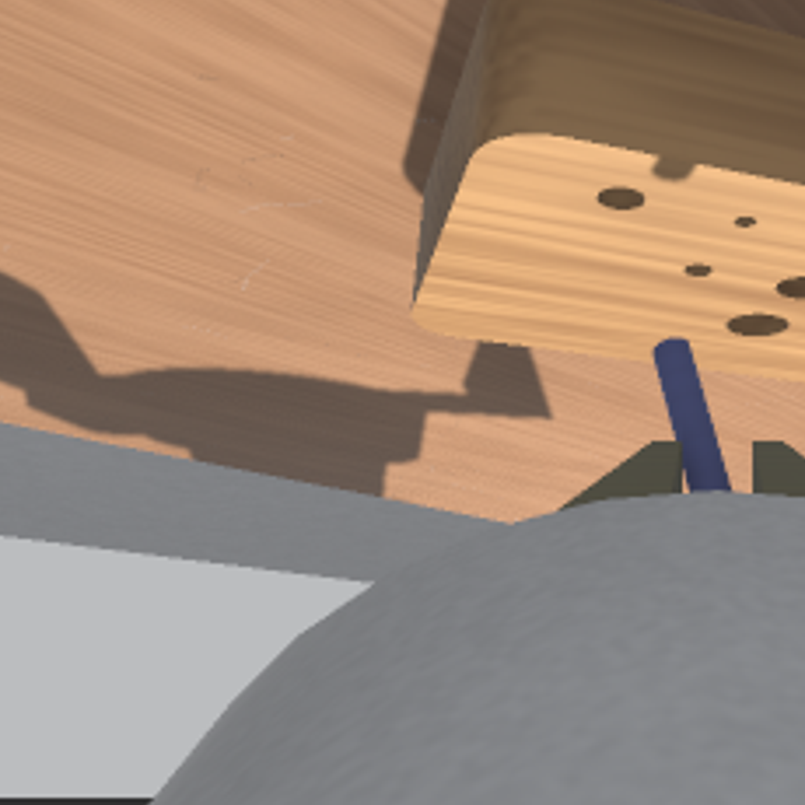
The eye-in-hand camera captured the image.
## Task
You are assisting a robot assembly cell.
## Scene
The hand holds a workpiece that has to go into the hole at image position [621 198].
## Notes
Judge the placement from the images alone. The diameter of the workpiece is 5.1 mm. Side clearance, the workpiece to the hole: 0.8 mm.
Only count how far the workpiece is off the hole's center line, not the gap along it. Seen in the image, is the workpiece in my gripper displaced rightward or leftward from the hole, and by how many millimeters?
Rightward, 7.2 mm
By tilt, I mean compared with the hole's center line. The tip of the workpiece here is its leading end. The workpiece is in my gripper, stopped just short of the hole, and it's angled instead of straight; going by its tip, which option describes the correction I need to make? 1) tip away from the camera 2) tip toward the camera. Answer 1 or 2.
2
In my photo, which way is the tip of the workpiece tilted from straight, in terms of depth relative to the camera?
Away from the camera
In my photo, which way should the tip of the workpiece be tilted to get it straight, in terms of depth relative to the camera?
Toward the camera
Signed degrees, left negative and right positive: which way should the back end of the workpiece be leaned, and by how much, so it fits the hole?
-13.1°
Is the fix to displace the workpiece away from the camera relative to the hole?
No
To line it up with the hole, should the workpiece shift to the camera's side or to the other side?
the camera's side
